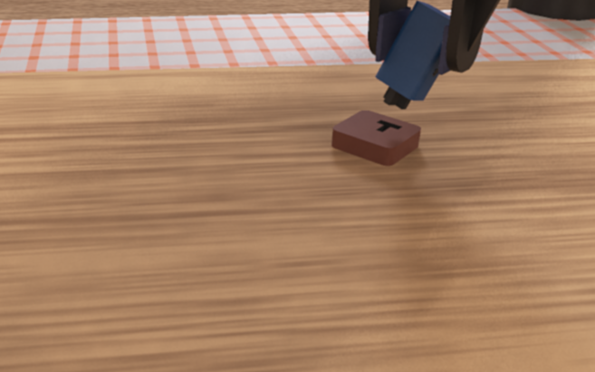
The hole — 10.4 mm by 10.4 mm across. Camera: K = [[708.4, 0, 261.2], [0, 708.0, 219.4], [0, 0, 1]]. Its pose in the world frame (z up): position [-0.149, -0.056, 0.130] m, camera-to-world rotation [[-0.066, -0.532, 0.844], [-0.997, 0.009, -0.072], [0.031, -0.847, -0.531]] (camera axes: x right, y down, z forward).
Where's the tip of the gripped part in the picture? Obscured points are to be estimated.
[390, 103]
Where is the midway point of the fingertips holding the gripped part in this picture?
[421, 62]
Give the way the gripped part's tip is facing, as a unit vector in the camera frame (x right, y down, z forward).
[-0.42, 0.80, 0.42]
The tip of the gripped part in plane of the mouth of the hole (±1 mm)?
no
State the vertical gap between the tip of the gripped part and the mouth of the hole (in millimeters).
10
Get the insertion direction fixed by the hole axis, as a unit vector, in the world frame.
[0.00, 0.00, -1.00]
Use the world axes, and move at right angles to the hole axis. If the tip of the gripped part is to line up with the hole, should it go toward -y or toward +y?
+y
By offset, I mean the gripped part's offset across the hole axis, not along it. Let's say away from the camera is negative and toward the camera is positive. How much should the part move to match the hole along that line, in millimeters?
+2 mm
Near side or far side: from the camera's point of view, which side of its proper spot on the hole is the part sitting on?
Far side
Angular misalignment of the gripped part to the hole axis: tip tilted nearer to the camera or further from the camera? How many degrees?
9.0 degrees nearer
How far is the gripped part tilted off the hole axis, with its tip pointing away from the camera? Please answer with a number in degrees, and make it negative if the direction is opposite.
-9.0
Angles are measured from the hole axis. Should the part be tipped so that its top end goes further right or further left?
left
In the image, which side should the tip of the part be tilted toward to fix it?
Right
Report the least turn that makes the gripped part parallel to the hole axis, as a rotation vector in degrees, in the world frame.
[-23, -3, 0]
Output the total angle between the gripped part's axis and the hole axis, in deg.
23.3
